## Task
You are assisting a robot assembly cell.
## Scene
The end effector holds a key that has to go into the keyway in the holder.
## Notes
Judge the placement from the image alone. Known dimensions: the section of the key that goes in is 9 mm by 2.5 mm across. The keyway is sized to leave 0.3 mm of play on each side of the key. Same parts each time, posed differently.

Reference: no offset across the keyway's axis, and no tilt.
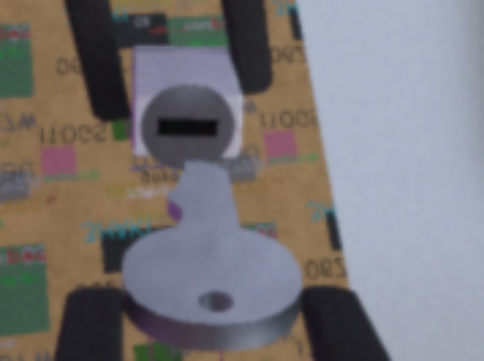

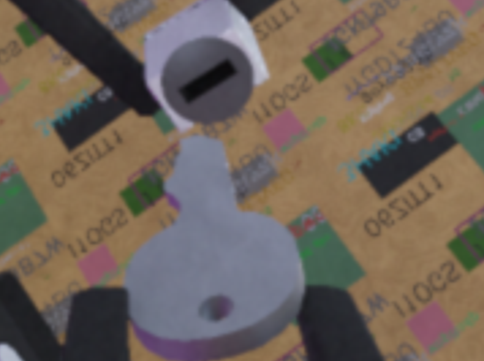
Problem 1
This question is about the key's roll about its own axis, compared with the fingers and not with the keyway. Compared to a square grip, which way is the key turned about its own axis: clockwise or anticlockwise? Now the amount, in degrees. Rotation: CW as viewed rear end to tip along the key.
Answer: 16 degrees anticlockwise
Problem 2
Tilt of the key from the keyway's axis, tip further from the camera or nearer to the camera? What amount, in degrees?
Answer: 8 degrees nearer
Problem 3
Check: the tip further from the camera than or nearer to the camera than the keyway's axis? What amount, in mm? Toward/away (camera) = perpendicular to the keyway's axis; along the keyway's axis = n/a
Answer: 1.7 mm further
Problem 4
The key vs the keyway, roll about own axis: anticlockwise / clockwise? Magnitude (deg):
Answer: 19 degrees clockwise
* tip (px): (190,143)
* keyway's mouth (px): (207,81)
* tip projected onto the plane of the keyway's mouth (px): (183,95)
